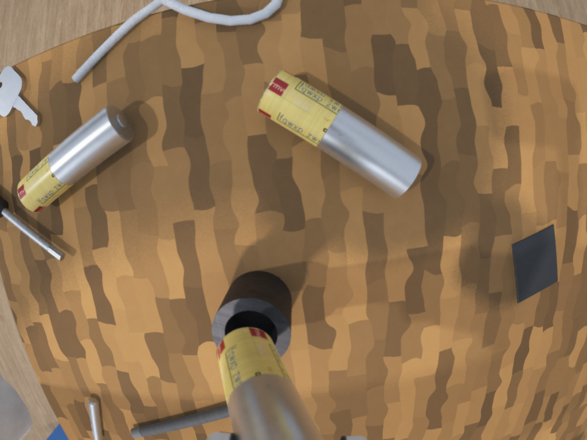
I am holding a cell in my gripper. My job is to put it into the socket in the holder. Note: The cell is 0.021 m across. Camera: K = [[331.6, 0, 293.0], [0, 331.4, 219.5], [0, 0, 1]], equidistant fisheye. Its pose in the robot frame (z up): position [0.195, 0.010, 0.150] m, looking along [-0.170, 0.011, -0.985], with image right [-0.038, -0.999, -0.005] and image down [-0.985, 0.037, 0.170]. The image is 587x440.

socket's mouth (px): [250, 334]
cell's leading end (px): [246, 351]
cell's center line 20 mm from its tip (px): [257, 384]
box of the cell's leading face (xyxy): [217, 326, 273, 374]
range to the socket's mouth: 13.5 cm
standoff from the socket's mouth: 13.3 mm
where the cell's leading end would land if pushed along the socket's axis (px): [250, 334]
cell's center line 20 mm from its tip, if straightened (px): [237, 384]
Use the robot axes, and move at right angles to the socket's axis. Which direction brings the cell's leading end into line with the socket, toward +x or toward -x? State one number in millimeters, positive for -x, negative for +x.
0.1
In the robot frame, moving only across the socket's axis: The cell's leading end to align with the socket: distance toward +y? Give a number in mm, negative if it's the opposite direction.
-0.2
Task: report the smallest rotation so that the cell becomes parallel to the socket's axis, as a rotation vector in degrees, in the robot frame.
[-17, 1, 0]
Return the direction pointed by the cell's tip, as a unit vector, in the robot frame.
[0.02, 0.30, -0.95]
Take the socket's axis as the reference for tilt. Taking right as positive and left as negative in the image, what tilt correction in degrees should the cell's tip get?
16.9°
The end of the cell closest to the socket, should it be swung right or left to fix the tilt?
It should be swung right.
